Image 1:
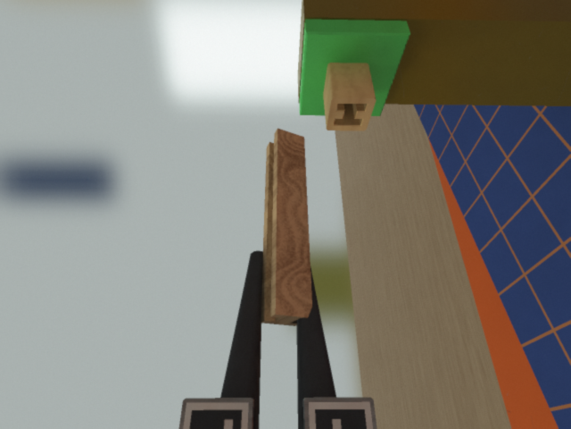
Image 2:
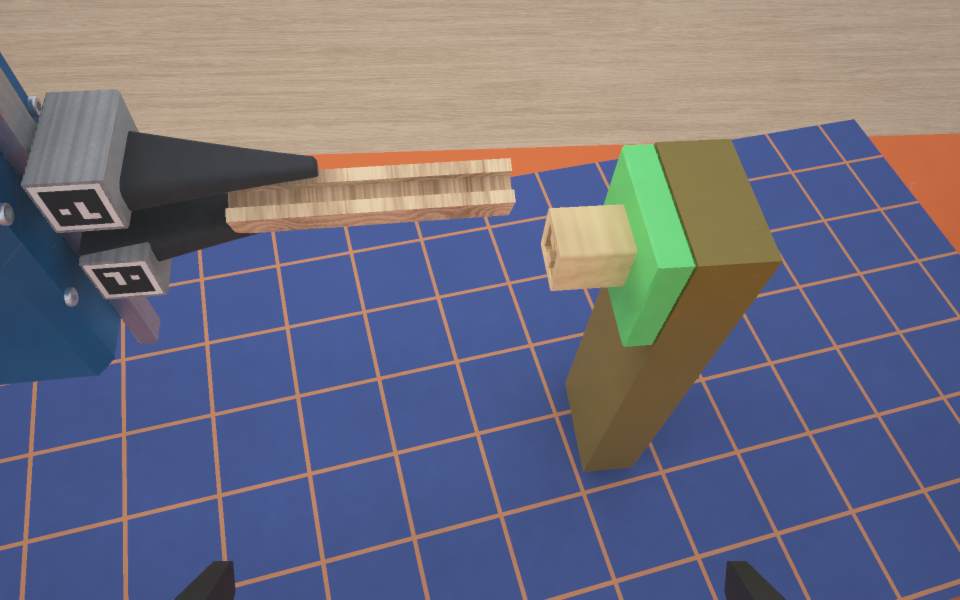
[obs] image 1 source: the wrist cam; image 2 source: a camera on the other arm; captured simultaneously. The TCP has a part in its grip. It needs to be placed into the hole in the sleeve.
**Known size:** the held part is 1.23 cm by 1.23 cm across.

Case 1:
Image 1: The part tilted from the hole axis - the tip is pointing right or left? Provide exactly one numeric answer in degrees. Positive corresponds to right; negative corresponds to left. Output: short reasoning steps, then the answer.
Tip at (285, 142)
50 mm back along its center line: (285, 247)
If it were straight, that would be at (285, 249)
The difference has a component of 0.5 px right
At about 2.81 px/mm, that's 0.5 / 2.81 = 0.2 mm
Its rear end leans asin(0.2 / 50) = 0° that way
Final answer: 0

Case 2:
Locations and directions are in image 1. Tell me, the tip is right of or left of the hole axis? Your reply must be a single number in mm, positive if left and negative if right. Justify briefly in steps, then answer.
Tip at (285, 142), hole at (349, 115)
Gap along the axis ≈ 15.6 mm
Pushed straight in, it lands at (285, 116)
Its miss has a component of 64.8 px left
Scale that way ≈ 2.21 px/mm
Offset = 64.8 / 2.21 = 29.3 mm
Final answer: 29.3

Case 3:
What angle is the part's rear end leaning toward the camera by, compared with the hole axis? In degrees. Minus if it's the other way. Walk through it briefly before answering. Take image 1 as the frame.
Tip at (285, 142)
50 mm back along its center line: (285, 247)
If it were straight, that would be at (285, 249)
The difference has a component of 1.2 px toward the camera
At about 1.19 px/mm, that's 1.2 / 1.19 = 1.0 mm
Its rear end leans asin(1.0 / 50) = 1° that way, so its tip points away from the camera
Final answer: 1

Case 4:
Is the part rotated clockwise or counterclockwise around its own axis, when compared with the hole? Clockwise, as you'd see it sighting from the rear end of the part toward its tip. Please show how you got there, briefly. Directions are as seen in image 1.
Across its tip, its midline runs from (271, 137) to (297, 146)
Matched to the hole, that would run from (270, 141) to (299, 142)
So it's rolled about 23° clockwise
Final answer: clockwise

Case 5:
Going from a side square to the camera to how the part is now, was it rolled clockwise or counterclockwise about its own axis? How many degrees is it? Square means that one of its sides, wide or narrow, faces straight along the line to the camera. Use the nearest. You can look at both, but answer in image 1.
24° clockwise

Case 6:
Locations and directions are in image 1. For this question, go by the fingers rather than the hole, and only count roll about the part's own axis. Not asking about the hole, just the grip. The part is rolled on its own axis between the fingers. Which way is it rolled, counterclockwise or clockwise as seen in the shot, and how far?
Clockwise, 23°

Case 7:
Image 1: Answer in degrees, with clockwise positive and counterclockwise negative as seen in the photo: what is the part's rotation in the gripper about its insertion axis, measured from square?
+23°
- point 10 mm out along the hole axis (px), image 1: (352, 131)
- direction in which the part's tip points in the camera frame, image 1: [0.00, -0.86, 0.51]
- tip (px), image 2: (509, 187)
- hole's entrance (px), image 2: (549, 250)
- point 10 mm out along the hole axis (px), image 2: (518, 252)
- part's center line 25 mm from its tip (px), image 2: (419, 193)
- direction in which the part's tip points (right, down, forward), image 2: [0.99, -0.08, 0.13]
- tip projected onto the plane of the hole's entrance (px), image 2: (564, 184)

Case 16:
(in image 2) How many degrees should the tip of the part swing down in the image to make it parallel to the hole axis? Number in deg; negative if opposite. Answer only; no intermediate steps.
1
